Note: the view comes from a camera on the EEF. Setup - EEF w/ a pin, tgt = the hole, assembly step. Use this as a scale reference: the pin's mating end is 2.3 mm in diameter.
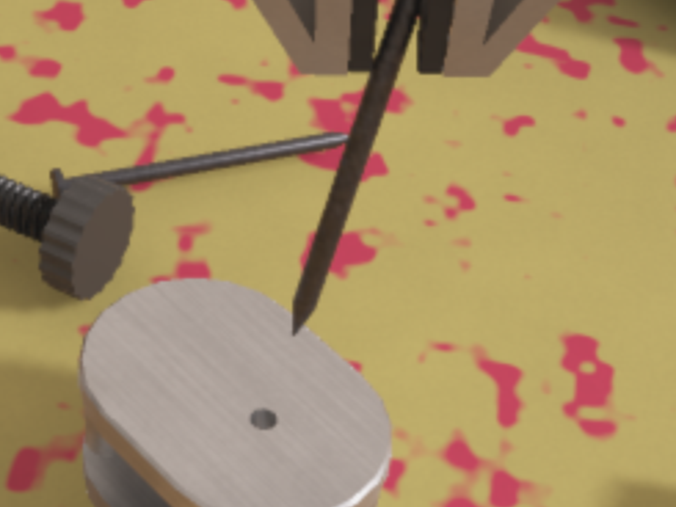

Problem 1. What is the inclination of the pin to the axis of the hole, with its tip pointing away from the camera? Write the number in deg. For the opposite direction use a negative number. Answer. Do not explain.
-14
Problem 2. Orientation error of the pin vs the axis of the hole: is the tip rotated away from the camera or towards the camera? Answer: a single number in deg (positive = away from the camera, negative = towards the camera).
-14
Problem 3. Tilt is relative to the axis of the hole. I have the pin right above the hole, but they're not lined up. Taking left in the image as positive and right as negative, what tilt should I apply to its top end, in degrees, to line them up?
11°
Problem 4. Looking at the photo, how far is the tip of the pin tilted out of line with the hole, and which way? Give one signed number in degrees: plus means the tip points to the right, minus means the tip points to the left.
-11°
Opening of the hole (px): (263, 419)
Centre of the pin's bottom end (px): (293, 335)
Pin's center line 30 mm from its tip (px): (397, 34)
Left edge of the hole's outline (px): (249, 417)
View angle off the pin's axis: 59 degrees
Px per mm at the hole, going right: 10.0
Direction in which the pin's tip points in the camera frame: [-0.28, 0.74, 0.61]
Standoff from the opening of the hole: 1.20 cm
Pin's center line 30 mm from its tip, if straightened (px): (325, 65)
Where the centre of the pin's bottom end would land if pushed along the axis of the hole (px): (283, 419)
